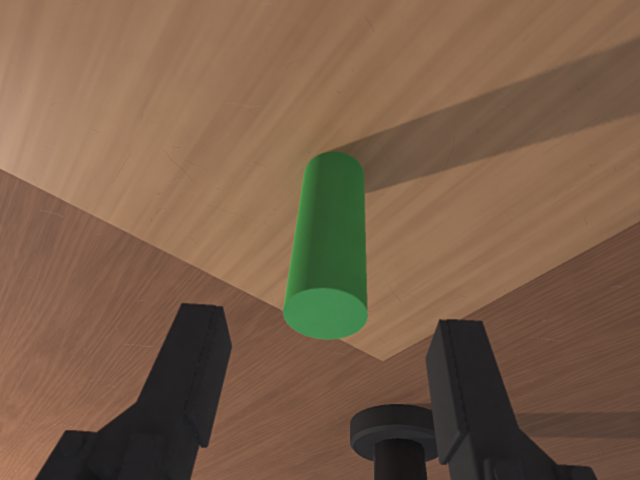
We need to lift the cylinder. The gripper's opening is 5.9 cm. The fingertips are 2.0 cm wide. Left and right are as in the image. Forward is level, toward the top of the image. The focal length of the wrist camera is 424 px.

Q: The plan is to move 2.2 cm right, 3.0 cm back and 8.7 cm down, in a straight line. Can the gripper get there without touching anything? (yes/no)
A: no

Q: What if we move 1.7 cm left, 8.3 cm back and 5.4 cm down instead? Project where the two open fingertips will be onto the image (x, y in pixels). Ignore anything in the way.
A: (241, 332) and (354, 339)

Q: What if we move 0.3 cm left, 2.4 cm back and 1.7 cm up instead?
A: (218, 418) and (413, 432)

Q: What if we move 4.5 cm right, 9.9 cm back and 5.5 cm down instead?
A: (359, 351) and (468, 358)
